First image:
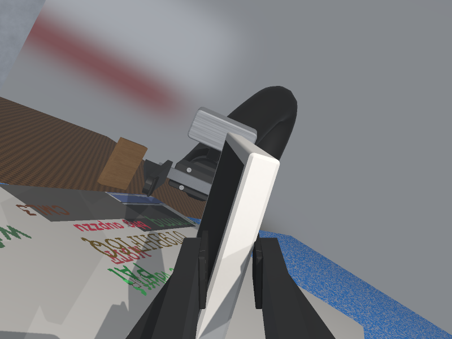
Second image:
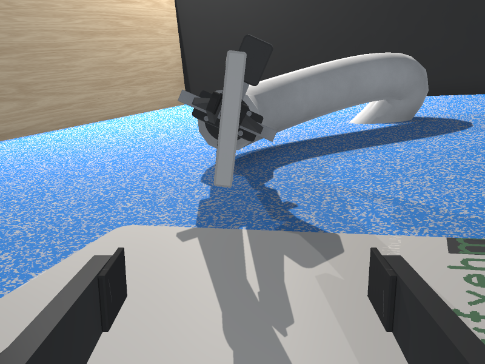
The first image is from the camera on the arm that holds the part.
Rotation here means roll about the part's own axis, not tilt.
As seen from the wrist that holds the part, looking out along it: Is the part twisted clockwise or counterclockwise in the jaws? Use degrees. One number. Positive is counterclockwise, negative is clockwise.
-17
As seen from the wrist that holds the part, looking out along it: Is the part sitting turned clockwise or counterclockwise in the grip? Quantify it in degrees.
17 deg clockwise
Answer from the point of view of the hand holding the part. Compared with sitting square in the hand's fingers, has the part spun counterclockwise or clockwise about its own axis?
Clockwise
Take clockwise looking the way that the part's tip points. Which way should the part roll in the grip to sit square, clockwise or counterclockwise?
Counterclockwise
